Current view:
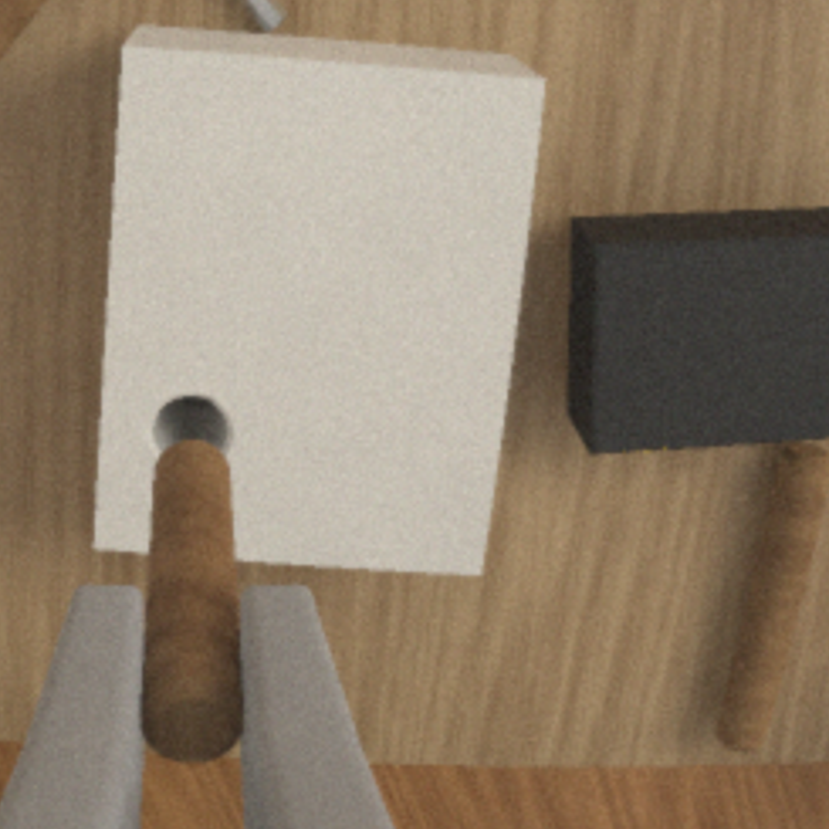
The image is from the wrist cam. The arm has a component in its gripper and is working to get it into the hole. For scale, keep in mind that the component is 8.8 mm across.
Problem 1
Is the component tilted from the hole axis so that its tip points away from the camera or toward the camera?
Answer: Toward
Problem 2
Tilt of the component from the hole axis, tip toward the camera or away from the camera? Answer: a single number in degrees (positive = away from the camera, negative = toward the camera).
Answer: -2
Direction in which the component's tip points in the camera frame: [0.00, -0.25, 0.97]
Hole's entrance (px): (190, 433)
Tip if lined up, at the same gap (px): (181, 510)
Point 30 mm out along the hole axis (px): (179, 526)
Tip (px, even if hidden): (192, 470)
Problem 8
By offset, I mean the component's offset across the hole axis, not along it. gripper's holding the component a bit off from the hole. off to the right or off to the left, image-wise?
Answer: to the right
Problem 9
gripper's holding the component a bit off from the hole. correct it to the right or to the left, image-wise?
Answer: to the left
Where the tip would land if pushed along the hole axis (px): (199, 396)
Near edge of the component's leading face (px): (194, 445)
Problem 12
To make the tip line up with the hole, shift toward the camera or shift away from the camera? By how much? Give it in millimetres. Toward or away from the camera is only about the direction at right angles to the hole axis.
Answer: Away, 5.2 mm
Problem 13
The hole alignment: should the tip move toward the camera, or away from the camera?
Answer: Away
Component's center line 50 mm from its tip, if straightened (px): (169, 691)
